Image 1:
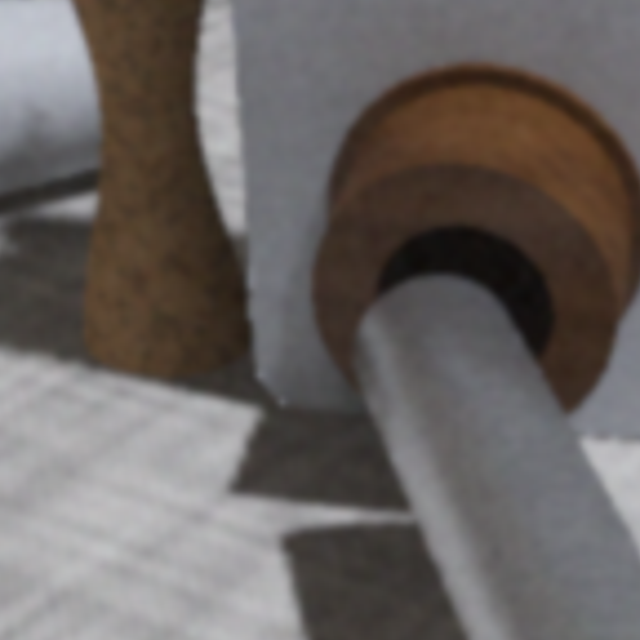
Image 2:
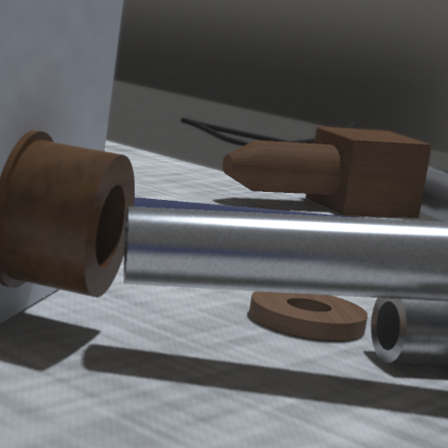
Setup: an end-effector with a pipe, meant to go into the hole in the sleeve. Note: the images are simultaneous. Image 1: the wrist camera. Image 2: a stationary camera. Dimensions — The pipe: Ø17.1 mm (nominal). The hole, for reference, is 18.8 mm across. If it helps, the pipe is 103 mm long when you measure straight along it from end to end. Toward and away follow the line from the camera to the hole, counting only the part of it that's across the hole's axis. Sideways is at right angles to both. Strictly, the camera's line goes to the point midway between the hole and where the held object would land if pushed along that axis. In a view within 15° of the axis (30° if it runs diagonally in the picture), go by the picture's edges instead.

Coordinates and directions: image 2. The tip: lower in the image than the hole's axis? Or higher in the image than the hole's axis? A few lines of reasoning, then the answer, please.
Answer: Tip at (126, 245), hole at (110, 226)
Gap along the axis ≈ 4.8 mm
Pushed straight in, it lands at (105, 241)
Its miss has a component of 15.5 px toward the bottom of the picture
Scale that way ≈ 4.52 px/mm
Offset = 15.5 / 4.52 = 3.4 mm
Answer: Lower

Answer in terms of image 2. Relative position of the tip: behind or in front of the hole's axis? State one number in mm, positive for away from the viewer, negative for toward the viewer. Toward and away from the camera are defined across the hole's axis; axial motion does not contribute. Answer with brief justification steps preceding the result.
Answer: Image 2: tip at (126, 245), hole at (110, 226)
Image 1: tip at (435, 353), hole at (465, 309)
Let g be the gap along the axis, d the offset away from image 2's camera, and s the offset downward in image 2
s ≈ 3.4 mm
In image 2 it looks 4.1 mm out along the axis: 0.96 g + 0.29 d = 4.1
In image 1 it looks -1.7 mm across the axis (right is positive): 1.0 d + 0.01 s = -1.7
Solving: g = 4.8 mm, d = -1.7 mm
Answer: -1.7

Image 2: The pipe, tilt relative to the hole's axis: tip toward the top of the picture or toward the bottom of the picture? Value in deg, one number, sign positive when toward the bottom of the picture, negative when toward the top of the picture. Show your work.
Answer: Tip at (126, 245)
50 mm back along its center line: (357, 257)
If it were straight, that would be at (358, 293)
The difference has a component of 35.8 px toward the top of the picture
At about 4.76 px/mm, that's 35.8 / 4.76 = 7.5 mm
Its rear end leans asin(7.5 / 50) = 9° that way, so its tip points toward the bottom of the picture
Answer: 9

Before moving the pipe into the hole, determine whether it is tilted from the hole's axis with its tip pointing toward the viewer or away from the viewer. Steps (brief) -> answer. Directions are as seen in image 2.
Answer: If it were straight, the pipe would be seen about 74° from end-on
It's seen about 92° from end-on
Its rear end leans 92 - 74 = 18° away from the viewer, so its tip points toward the viewer
Answer: Toward
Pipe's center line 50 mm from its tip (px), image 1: (553, 590)
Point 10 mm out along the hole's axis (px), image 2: (153, 235)
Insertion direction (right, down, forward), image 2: [-0.91, -0.18, 0.38]
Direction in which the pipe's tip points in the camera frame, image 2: [-1.00, -0.05, 0.07]
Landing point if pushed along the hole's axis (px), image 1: (441, 331)

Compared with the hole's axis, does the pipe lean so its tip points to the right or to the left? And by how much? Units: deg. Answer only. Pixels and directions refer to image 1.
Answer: Left, 18°

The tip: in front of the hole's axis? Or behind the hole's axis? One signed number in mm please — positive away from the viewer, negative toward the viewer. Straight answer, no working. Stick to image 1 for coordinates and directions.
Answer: 3.5
